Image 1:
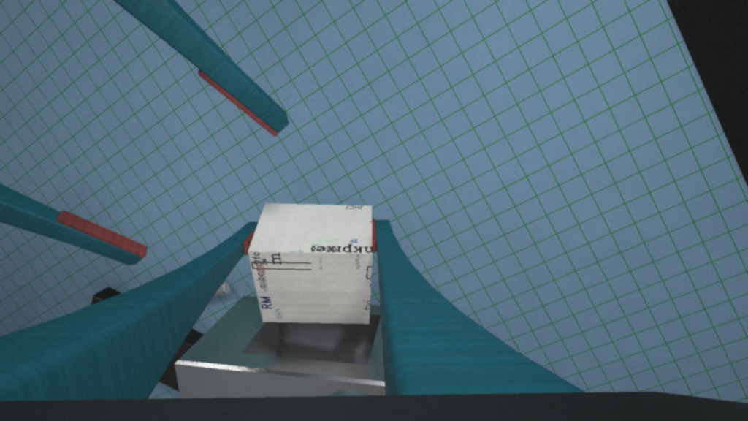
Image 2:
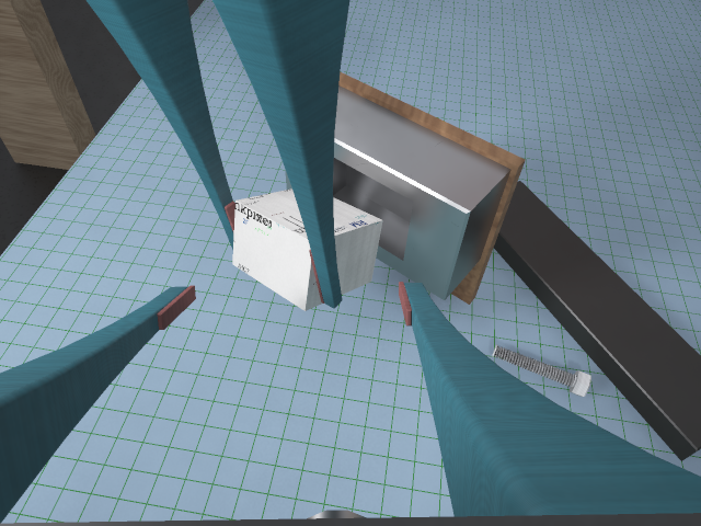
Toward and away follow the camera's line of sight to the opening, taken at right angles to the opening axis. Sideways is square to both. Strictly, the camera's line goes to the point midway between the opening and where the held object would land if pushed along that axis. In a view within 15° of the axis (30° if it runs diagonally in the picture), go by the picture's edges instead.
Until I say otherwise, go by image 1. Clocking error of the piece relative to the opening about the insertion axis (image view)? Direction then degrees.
CCW 10 deg
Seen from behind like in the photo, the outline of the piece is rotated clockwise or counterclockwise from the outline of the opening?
counterclockwise
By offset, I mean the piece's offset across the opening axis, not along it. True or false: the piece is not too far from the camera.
False
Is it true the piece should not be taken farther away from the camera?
Yes
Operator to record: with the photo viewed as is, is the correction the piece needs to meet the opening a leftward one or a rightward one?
Leftward
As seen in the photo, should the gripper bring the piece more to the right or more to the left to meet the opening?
It should bring it more to the left.
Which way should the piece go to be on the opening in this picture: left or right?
left
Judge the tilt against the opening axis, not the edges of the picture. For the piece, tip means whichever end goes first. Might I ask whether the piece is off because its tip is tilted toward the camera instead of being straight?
No
